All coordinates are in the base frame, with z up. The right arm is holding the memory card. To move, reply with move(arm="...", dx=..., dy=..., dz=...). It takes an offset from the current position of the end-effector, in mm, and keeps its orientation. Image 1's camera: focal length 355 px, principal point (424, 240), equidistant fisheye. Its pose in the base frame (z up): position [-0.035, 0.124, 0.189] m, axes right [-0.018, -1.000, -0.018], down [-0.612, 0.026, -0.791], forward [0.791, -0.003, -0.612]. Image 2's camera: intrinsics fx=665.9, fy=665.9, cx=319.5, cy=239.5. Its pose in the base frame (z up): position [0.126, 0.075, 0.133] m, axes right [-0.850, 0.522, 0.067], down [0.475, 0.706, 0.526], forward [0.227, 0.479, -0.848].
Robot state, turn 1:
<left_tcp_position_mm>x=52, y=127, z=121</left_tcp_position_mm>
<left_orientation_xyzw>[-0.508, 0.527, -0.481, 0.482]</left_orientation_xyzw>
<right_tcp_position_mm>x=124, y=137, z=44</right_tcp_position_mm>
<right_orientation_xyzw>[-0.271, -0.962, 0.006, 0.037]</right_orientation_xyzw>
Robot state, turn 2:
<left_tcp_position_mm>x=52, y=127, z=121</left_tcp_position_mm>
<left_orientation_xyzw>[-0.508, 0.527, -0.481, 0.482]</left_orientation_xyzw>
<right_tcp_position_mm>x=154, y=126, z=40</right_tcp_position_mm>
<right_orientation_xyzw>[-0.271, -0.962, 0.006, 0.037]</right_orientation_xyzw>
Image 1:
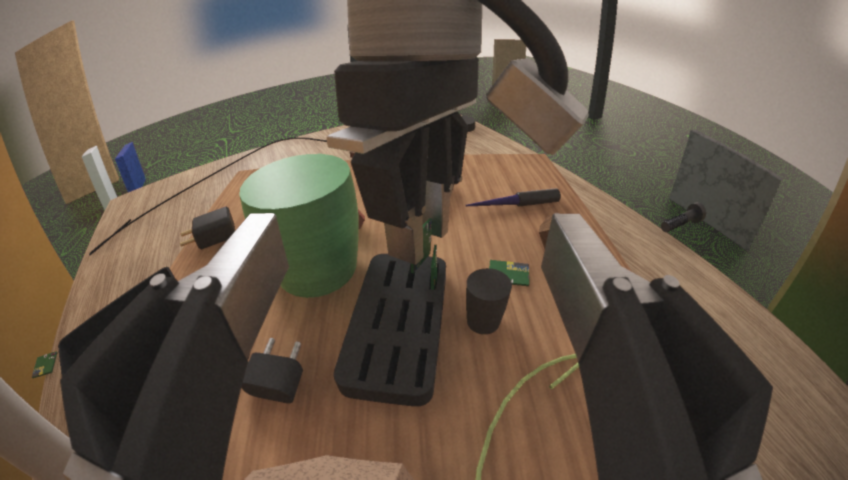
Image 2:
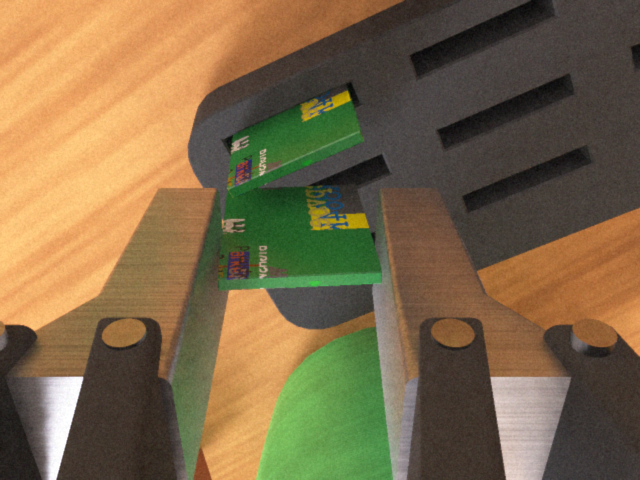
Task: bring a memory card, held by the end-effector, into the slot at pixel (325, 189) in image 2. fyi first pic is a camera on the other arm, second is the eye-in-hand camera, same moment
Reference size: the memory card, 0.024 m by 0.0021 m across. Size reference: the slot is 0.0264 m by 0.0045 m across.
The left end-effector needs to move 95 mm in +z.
move(arm="left", dx=0, dy=0, dz=95)

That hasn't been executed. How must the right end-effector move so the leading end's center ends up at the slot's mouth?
move(arm="right", dx=-4, dy=7, dz=-8)
